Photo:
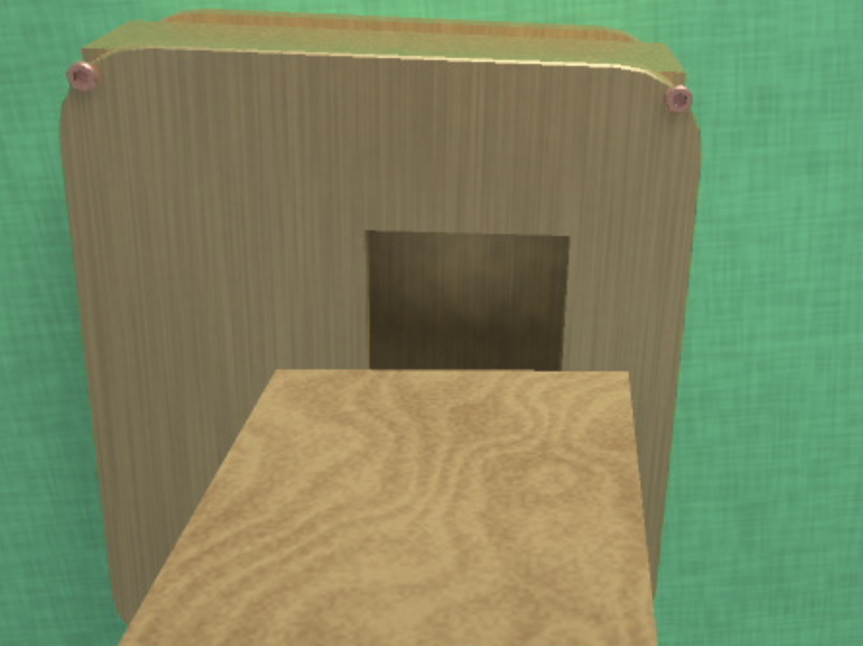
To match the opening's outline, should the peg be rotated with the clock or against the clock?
with
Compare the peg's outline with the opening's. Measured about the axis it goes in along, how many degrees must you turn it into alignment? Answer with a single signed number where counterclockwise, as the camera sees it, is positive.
-3 degrees
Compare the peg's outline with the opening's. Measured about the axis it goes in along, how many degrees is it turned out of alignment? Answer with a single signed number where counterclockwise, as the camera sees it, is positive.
+3 degrees
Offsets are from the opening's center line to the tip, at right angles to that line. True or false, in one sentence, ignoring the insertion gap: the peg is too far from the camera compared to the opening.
False, it is not too far from the camera.
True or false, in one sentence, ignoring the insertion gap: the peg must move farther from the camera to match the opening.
True, it must move farther from the camera.
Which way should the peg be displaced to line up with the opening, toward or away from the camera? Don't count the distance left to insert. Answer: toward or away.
away
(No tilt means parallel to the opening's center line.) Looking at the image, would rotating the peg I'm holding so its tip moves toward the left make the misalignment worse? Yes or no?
No
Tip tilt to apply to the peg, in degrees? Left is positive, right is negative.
+4°
